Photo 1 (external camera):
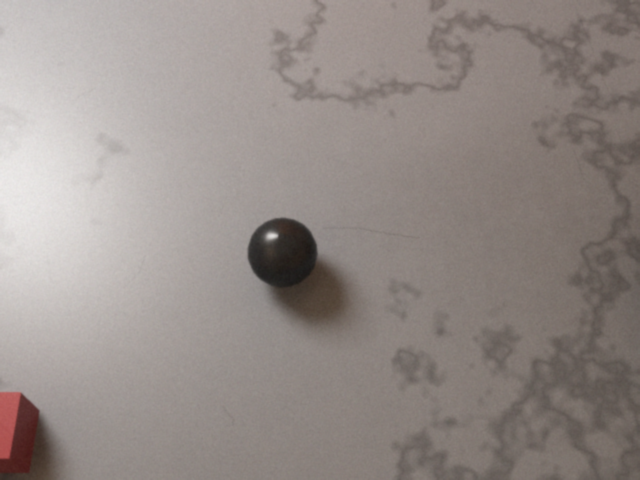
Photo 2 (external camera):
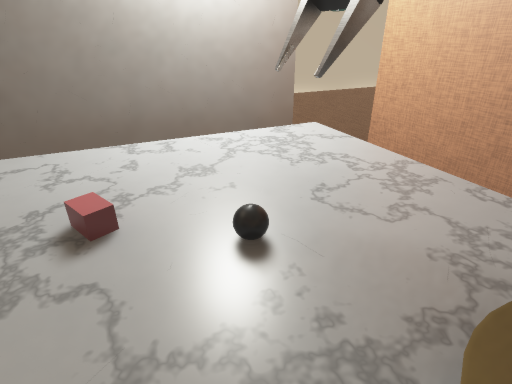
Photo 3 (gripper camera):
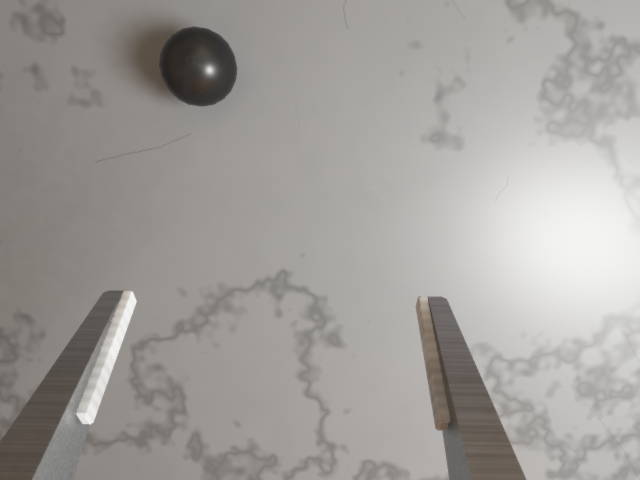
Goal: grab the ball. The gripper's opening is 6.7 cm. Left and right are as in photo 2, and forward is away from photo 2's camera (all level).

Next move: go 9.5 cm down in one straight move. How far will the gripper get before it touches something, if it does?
All the way
